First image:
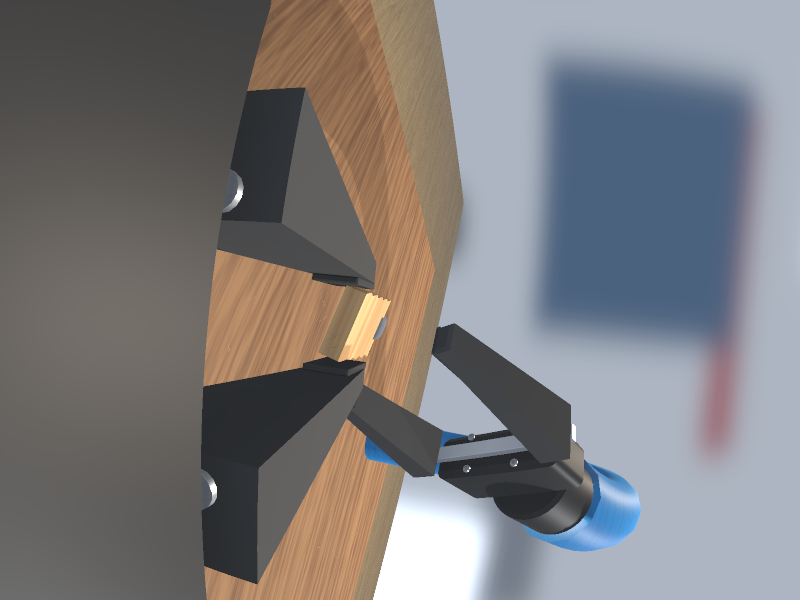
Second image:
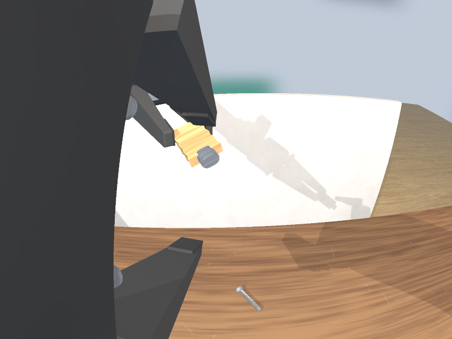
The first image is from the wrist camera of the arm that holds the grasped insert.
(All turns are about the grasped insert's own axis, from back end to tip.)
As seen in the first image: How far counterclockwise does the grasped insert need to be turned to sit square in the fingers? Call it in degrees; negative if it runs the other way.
17
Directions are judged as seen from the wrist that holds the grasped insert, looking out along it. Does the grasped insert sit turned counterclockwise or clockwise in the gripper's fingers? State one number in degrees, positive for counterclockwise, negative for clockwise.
-17
